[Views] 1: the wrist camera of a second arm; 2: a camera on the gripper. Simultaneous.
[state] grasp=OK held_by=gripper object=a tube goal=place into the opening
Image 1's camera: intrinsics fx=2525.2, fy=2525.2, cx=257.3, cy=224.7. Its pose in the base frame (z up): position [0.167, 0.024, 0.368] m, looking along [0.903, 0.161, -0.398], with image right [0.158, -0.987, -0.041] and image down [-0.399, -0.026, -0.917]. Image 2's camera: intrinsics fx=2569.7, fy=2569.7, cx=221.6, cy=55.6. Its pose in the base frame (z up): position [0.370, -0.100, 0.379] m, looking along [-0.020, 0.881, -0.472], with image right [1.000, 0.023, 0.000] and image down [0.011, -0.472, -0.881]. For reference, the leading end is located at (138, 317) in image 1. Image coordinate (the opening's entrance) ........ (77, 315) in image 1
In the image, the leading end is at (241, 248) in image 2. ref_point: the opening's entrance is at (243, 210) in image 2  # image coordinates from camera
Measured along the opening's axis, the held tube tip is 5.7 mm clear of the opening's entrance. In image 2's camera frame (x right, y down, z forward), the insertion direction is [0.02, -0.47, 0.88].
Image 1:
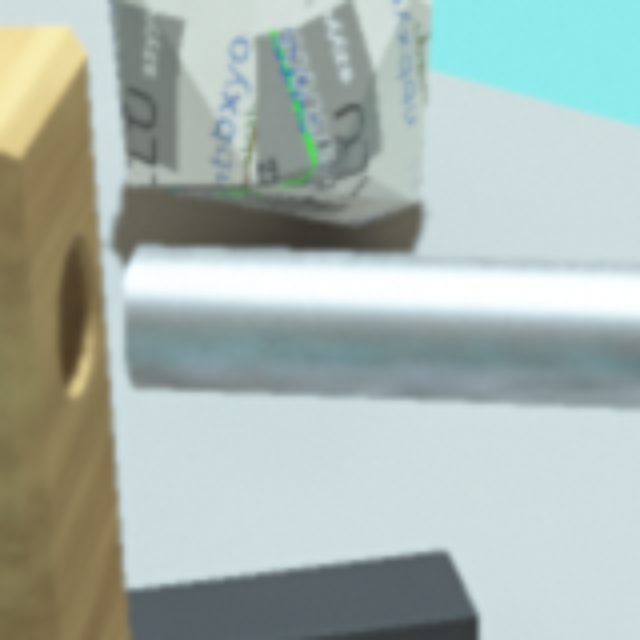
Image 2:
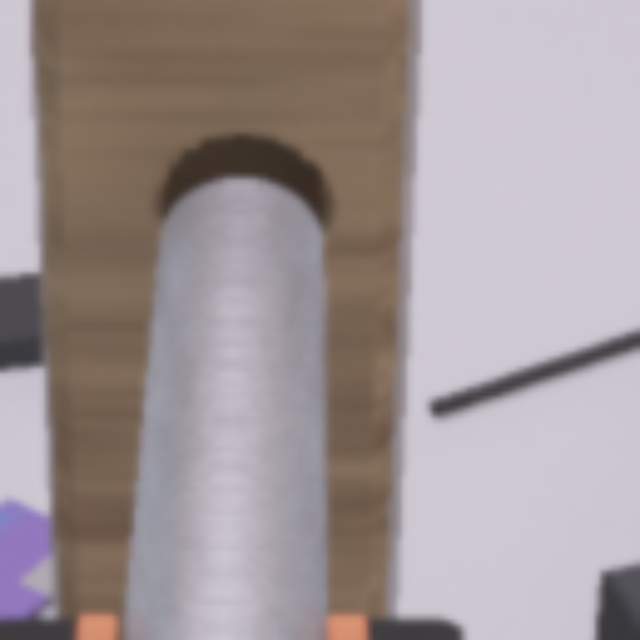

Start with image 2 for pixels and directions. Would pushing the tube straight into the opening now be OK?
Yes. It's lined up and straight, so slide it straight in.
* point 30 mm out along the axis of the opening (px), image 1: (407, 326)
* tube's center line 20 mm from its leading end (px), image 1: (359, 325)
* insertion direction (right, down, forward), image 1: [-0.99, -0.03, 0.16]
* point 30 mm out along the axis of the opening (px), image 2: (236, 434)
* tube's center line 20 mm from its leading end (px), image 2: (235, 398)
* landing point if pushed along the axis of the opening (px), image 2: (242, 210)
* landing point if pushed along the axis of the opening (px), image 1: (76, 315)
